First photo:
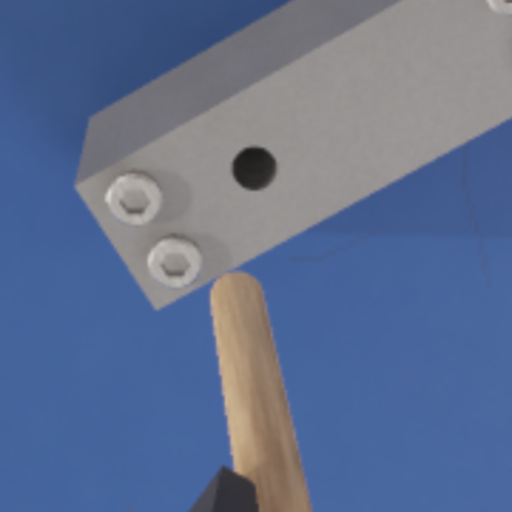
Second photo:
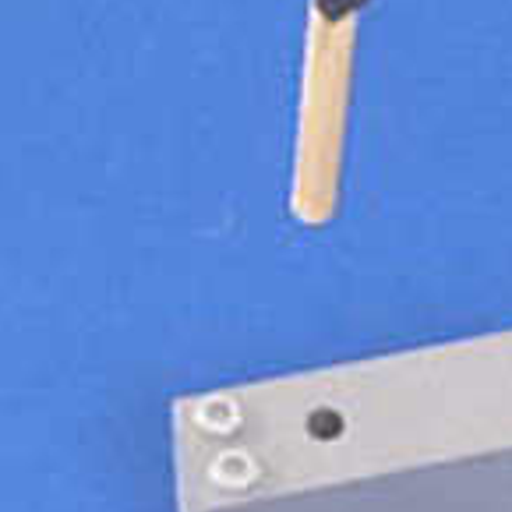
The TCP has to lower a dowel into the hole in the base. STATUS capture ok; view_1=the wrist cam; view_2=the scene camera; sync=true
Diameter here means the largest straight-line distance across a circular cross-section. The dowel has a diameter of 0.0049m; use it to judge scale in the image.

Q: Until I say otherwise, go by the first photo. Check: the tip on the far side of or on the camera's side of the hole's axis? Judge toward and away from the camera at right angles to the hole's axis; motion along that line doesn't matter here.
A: camera's side

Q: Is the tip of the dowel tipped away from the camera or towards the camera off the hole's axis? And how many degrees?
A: away, 1°

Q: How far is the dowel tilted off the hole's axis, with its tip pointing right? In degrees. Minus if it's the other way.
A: -3

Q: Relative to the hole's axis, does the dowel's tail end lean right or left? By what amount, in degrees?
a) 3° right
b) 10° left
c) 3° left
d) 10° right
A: a

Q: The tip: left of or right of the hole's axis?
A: left

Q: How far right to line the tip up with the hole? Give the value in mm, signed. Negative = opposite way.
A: 3
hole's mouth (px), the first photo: [254, 168]
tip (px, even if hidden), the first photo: [236, 294]
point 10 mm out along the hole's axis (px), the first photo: [256, 197]
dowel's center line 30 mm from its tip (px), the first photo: [262, 438]
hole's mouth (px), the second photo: [325, 424]
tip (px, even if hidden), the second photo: [312, 208]
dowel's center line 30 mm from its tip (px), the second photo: [330, 39]
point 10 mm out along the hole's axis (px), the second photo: [326, 381]
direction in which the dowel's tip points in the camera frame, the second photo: [-0.04, 0.45, 0.89]
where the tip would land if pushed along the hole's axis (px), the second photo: [308, 407]
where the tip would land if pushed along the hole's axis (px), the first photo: [230, 152]
